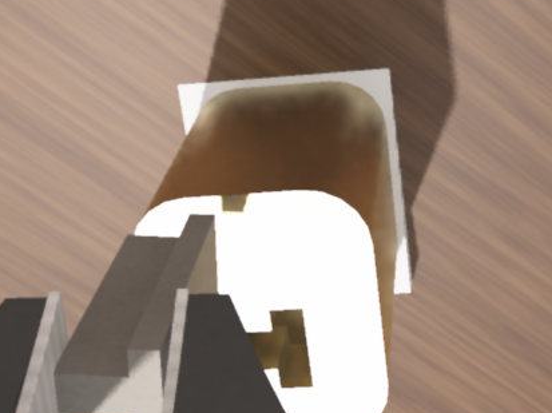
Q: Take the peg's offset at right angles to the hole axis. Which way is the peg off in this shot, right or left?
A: It's off to the left.
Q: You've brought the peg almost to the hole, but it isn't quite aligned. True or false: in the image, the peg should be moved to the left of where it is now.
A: False
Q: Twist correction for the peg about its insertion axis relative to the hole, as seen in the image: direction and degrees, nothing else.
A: counterclockwise 6°
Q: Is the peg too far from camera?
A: No
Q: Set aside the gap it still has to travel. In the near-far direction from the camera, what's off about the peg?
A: It's too near the camera.
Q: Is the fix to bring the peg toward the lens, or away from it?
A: Away from the lens, 13.6 mm.
